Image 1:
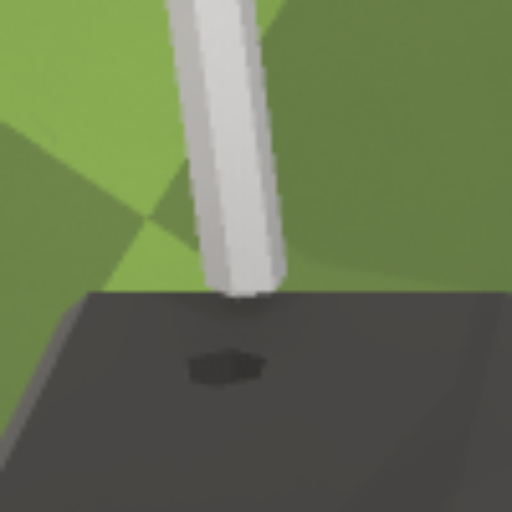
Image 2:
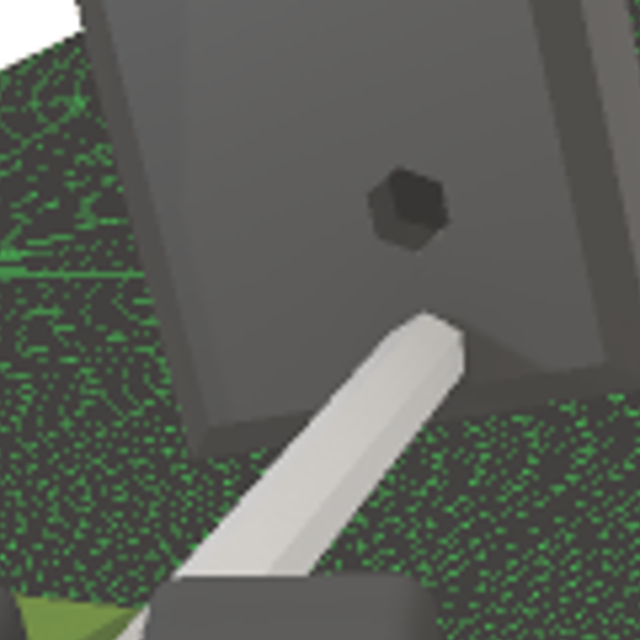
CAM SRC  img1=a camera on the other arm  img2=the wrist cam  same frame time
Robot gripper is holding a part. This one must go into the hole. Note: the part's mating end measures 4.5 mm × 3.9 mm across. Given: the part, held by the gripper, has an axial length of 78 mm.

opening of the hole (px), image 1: (222, 367)
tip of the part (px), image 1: (247, 284)
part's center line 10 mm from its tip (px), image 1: (223, 101)
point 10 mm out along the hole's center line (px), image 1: (197, 182)
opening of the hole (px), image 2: (408, 210)
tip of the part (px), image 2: (428, 350)
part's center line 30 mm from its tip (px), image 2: (297, 508)
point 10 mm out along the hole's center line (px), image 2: (368, 249)
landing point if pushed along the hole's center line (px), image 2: (434, 344)
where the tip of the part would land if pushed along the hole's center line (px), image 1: (250, 310)

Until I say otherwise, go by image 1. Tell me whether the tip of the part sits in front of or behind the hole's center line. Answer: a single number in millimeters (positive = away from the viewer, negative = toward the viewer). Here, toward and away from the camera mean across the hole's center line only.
7.4

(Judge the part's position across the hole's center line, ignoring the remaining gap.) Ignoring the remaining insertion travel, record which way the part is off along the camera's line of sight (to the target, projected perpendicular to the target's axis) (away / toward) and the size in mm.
Away, 7.4 mm

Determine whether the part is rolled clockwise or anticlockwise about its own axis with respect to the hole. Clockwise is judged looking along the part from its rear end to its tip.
clockwise

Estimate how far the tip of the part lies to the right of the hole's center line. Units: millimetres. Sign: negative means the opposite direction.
1.8

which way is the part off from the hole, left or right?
right

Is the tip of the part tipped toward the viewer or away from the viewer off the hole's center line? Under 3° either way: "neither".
neither

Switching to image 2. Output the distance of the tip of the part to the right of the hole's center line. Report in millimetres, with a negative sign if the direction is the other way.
1.1

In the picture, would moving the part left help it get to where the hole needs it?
Yes
